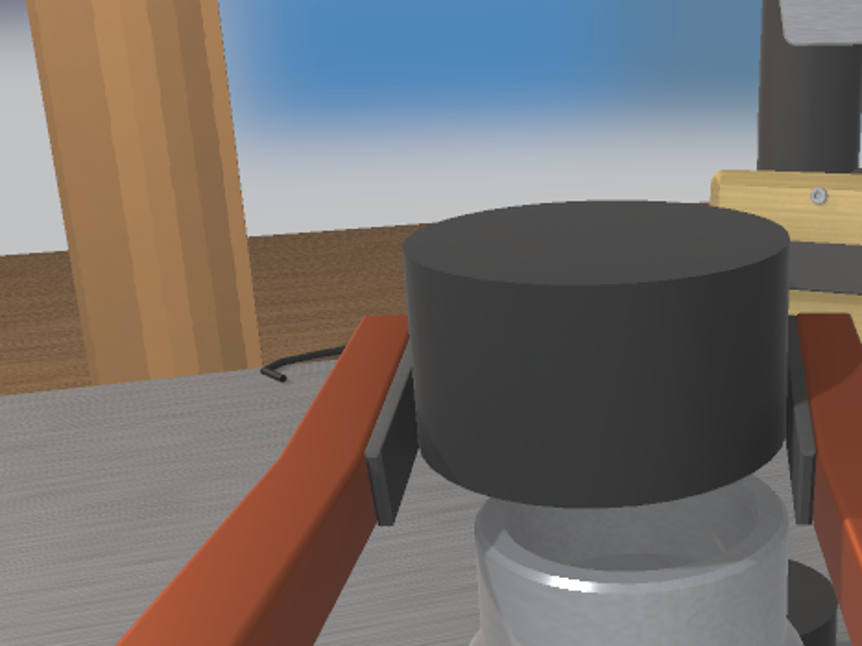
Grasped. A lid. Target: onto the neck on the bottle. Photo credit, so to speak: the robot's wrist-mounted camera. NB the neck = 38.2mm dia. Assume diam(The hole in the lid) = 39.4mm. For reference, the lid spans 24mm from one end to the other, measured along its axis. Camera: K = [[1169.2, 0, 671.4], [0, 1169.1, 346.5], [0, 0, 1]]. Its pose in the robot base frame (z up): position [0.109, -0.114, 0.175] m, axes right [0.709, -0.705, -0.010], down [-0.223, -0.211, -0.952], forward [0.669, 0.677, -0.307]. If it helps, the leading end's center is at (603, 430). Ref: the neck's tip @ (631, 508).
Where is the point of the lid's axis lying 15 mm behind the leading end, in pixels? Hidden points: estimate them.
(600, 311)
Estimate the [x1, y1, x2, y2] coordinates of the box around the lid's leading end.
[420, 371, 784, 509]
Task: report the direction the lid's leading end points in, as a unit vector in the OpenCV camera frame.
[0.01, 0.95, 0.31]
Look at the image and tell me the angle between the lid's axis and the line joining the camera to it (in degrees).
68.1
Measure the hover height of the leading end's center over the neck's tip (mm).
9.7
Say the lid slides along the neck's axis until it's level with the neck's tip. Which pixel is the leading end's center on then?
(605, 503)
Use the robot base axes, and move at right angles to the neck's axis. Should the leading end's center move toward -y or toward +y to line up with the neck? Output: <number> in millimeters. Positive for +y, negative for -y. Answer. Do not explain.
-3.4
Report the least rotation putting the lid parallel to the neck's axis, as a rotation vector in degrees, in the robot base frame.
[0, 0, 0]
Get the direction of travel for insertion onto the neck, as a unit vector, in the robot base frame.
[0.00, 0.00, -1.00]
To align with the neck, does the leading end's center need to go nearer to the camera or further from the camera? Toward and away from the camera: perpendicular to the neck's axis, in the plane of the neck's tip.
nearer
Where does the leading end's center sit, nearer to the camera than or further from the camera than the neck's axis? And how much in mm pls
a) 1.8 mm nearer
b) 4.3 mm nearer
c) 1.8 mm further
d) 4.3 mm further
c
